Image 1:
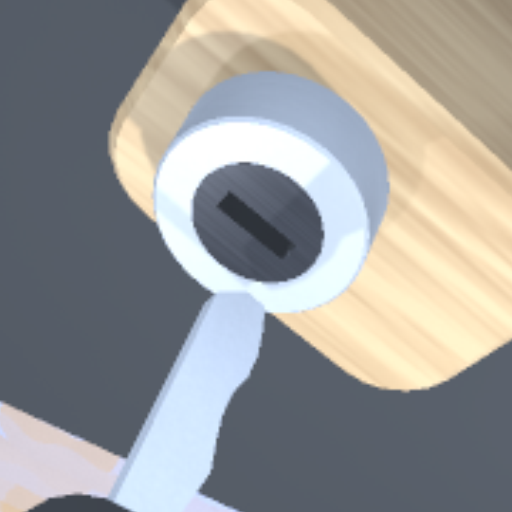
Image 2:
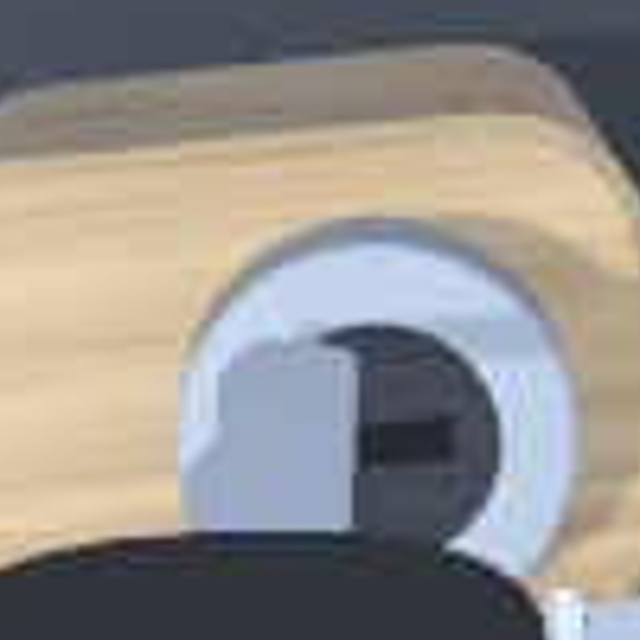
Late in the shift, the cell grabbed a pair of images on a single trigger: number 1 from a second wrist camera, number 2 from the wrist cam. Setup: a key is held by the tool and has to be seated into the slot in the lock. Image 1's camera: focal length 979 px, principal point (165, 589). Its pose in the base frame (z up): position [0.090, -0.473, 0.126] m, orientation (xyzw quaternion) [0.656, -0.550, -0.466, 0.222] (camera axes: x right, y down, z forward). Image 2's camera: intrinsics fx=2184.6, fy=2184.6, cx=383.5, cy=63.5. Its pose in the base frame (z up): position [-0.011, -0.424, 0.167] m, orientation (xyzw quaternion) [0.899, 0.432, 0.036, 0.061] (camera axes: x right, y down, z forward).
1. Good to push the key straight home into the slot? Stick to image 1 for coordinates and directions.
No. Twist the key 4° anticlockwise, as seen from its tail end. Shift the key 3 mm to the left and 8 mm nearer to the camera. Then guide it straight in.

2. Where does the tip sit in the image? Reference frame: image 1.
(249, 304)

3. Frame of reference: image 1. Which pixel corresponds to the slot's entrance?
(256, 225)

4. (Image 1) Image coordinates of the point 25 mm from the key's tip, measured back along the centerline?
(170, 473)

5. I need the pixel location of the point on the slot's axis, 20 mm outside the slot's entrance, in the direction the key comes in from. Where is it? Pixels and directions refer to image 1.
(189, 356)

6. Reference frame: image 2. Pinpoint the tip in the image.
(280, 360)

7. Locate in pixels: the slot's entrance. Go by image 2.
(376, 445)

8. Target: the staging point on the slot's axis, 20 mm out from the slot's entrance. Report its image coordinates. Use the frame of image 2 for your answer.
(380, 571)

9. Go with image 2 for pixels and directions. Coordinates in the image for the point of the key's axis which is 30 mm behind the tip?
(246, 550)

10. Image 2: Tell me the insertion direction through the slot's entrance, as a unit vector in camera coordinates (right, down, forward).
[-0.01, -0.14, 0.99]

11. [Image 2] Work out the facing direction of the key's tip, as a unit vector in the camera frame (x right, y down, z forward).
[0.00, -0.14, 0.99]

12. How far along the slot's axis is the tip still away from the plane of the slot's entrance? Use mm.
3 mm

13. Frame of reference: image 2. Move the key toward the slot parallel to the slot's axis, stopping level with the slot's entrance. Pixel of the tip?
(282, 346)

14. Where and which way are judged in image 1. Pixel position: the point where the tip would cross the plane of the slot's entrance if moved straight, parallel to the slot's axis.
(258, 286)
